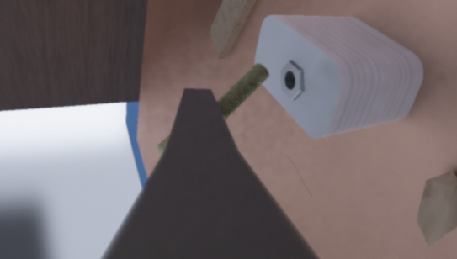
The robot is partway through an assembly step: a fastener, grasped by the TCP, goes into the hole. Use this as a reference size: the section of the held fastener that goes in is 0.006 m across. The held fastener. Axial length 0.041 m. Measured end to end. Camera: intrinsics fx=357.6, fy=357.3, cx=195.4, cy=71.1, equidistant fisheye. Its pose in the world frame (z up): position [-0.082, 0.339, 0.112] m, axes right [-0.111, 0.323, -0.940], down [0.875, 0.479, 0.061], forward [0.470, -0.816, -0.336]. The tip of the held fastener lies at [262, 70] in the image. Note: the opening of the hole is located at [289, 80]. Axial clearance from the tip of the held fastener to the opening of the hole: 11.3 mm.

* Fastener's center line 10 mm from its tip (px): [242, 90]
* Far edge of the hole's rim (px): [284, 80]
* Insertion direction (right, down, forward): [0.94, -0.06, 0.34]
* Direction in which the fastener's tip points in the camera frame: [0.70, -0.61, 0.37]
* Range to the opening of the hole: 12.1 cm
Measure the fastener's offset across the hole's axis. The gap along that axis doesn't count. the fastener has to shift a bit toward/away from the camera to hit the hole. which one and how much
away, 1.6 mm
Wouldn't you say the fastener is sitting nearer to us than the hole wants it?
Yes
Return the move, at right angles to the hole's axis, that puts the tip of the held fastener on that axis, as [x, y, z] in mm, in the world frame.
[4.3, 0.7, 0.0]
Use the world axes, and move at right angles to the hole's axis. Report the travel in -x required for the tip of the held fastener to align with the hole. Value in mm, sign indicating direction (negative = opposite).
-4.3
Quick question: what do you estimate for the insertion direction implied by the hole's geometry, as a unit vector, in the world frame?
[0.00, 0.00, -1.00]
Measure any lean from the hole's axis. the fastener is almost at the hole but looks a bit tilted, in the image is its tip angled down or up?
its tip is angled up.
